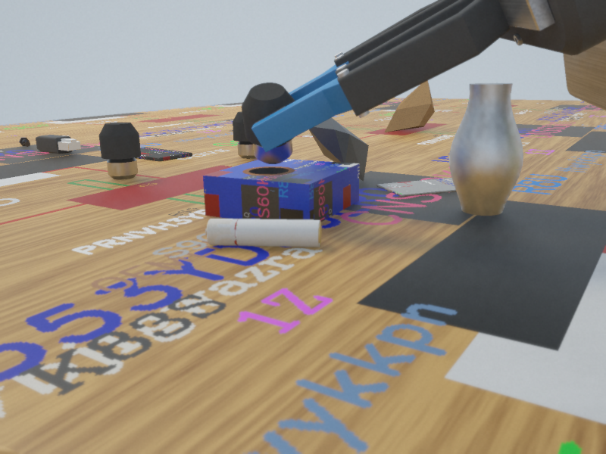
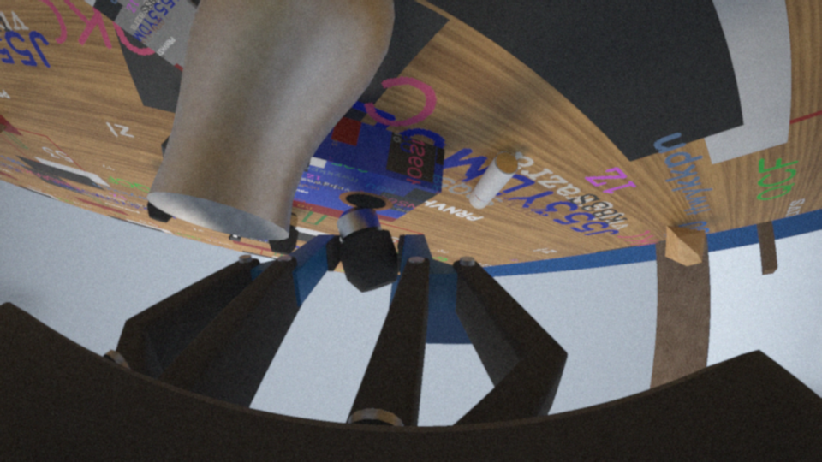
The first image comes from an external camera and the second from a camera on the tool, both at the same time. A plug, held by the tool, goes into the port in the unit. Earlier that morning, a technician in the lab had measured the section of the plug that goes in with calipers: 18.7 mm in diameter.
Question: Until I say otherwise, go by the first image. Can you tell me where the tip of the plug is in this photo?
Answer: (273, 156)
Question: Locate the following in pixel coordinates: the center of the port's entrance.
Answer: (268, 170)
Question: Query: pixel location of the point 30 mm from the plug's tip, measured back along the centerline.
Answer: (268, 101)
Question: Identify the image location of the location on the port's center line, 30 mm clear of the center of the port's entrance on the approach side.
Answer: (266, 107)
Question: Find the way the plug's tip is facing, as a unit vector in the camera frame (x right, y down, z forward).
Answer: [0.05, 0.74, 0.67]
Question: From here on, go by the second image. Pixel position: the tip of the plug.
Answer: (354, 212)
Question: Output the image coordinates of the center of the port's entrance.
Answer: (365, 201)
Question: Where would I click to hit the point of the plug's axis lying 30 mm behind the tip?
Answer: (375, 275)
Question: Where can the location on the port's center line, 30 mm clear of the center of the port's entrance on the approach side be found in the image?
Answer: (355, 265)
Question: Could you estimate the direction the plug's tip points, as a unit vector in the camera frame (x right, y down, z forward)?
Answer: [-0.34, -0.91, 0.23]
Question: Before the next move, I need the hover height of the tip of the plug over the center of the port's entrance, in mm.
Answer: 6.4 mm
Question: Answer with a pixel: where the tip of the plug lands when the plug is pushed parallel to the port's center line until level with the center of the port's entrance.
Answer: (356, 199)
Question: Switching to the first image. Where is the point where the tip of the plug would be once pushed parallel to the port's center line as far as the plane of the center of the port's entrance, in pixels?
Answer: (274, 169)
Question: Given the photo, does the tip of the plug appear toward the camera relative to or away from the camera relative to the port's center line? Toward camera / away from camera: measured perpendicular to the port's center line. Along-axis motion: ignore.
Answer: Away
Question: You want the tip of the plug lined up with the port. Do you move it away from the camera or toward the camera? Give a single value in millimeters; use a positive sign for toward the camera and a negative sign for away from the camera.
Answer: 3.6
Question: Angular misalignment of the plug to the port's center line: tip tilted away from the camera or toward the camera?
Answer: Away
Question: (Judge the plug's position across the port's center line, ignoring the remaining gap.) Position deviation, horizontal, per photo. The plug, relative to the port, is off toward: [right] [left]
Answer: Right
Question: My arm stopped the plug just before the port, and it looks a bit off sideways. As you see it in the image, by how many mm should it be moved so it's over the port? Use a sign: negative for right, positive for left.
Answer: +2.7 mm
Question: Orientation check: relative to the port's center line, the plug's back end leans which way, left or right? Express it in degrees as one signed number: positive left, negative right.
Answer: 3.6
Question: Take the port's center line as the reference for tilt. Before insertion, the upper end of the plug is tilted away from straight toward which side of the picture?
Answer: Left
